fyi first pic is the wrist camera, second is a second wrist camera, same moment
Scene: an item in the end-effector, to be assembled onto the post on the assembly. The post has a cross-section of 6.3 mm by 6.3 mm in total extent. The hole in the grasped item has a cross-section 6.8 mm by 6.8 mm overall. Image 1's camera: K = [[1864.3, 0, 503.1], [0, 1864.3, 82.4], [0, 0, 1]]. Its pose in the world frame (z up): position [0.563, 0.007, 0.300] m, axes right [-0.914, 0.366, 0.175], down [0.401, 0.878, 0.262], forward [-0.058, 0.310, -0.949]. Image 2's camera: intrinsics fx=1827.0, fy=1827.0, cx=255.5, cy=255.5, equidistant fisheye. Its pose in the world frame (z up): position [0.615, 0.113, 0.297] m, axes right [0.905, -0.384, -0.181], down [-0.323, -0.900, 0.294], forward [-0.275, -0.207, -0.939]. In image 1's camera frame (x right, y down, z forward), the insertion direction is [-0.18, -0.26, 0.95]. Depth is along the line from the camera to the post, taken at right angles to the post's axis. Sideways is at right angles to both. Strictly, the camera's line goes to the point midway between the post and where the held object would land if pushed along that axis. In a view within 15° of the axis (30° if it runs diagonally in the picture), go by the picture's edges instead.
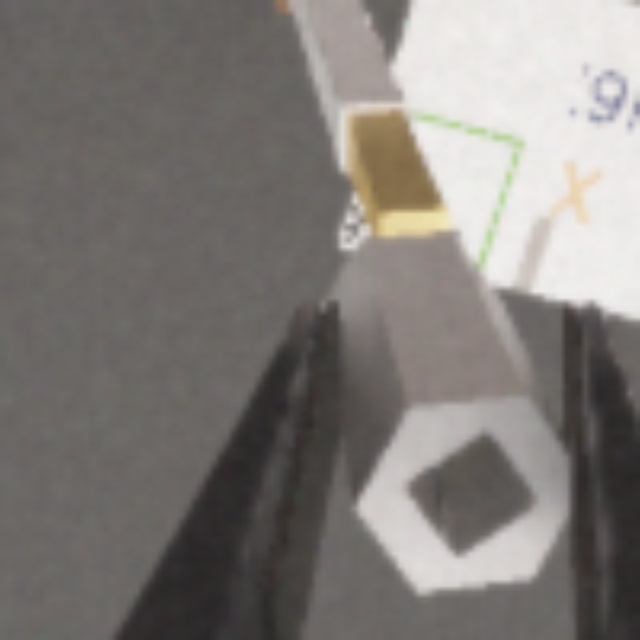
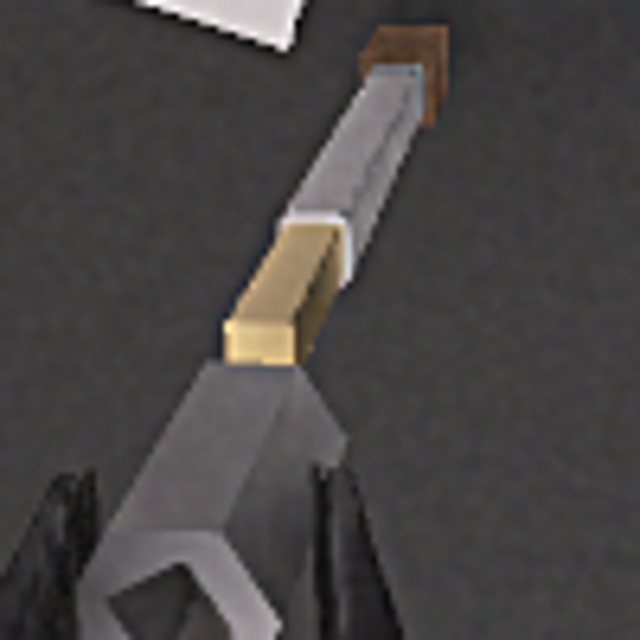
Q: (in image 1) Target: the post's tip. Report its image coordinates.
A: (416, 244)
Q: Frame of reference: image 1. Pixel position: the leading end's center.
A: (409, 309)
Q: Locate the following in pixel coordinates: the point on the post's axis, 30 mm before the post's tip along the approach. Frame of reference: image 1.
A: (467, 381)
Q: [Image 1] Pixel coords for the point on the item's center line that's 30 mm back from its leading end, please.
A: (466, 480)
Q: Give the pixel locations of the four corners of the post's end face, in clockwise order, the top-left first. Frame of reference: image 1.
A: (380, 213), (450, 208), (451, 274), (382, 279)
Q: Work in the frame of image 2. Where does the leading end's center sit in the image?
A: (256, 436)
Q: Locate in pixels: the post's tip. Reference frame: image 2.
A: (260, 355)
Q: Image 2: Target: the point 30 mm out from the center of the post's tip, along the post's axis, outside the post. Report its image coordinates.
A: (190, 489)
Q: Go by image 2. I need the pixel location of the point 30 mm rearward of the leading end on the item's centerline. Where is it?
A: (177, 604)
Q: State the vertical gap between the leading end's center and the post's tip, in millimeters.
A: 17.1 mm
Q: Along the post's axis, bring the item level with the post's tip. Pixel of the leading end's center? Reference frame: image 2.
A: (290, 364)
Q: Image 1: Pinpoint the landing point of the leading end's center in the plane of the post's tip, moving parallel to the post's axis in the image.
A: (385, 237)
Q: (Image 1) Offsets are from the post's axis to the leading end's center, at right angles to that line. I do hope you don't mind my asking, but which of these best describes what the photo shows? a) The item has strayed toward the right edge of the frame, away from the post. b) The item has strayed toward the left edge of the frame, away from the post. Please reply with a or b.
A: b
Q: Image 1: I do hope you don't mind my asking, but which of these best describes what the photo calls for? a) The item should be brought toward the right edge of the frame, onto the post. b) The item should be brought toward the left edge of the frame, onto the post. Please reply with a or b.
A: a
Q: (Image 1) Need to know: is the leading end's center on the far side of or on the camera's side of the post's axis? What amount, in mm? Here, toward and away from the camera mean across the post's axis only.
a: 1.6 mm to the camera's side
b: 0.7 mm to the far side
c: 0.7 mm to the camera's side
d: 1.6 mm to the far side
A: a
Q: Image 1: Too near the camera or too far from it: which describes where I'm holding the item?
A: Too near the camera.
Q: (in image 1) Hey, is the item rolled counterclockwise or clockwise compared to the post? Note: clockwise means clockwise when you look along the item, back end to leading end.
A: counterclockwise
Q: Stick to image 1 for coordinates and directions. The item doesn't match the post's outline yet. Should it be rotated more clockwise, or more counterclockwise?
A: It should be rotated more clockwise.
